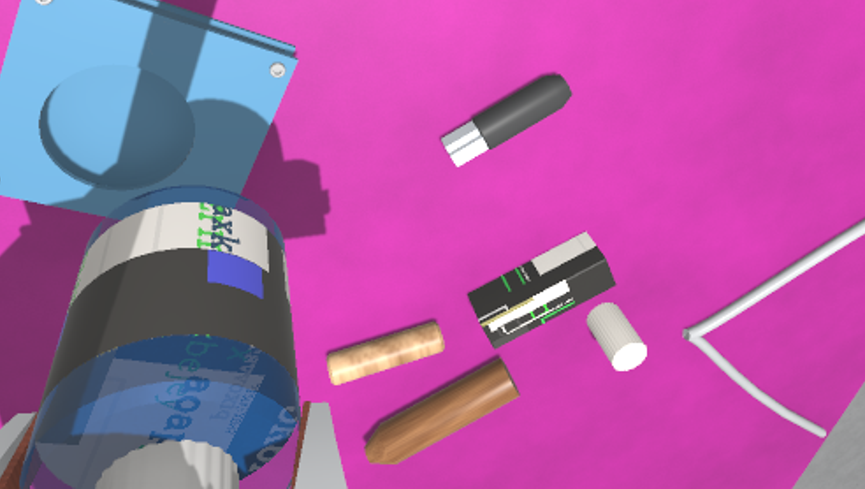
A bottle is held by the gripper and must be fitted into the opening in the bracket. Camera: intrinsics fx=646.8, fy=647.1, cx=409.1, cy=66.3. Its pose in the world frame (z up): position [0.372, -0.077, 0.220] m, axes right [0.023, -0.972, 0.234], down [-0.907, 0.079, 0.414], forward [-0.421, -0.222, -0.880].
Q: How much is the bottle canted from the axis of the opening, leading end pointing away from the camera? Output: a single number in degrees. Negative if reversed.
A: -2
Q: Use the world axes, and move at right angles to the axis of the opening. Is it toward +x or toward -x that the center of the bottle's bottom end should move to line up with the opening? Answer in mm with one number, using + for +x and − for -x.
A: -3
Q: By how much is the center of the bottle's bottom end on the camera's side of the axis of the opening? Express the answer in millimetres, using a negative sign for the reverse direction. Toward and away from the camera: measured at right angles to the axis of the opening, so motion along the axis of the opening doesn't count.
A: 11
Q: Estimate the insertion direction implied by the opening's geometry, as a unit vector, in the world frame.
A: [0.00, 0.00, -1.00]
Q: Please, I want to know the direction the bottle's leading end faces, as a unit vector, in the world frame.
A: [0.04, 0.00, -1.00]
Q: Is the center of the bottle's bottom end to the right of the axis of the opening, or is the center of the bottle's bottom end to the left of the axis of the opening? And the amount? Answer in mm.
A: Right, 25 mm
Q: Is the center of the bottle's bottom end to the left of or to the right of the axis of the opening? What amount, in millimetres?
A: Right, 25 mm
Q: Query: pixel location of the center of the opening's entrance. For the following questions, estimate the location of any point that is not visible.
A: (119, 130)
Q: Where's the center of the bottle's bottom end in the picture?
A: (189, 257)
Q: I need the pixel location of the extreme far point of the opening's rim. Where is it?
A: (108, 189)
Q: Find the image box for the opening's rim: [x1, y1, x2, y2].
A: [39, 64, 194, 190]
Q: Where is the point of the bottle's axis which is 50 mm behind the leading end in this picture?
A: (171, 452)
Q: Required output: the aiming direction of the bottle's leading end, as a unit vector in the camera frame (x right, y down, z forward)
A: [-0.23, -0.45, 0.86]
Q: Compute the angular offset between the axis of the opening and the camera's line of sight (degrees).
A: 31°
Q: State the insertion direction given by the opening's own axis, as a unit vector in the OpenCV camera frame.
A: [-0.23, -0.41, 0.88]
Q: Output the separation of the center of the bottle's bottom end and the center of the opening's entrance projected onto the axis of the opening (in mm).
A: 73 mm
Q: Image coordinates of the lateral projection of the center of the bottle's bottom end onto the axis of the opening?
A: (70, 283)
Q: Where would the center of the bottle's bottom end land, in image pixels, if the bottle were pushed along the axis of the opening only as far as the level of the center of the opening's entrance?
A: (202, 115)
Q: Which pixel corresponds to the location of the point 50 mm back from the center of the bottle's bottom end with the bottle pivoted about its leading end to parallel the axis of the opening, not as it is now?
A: (170, 445)
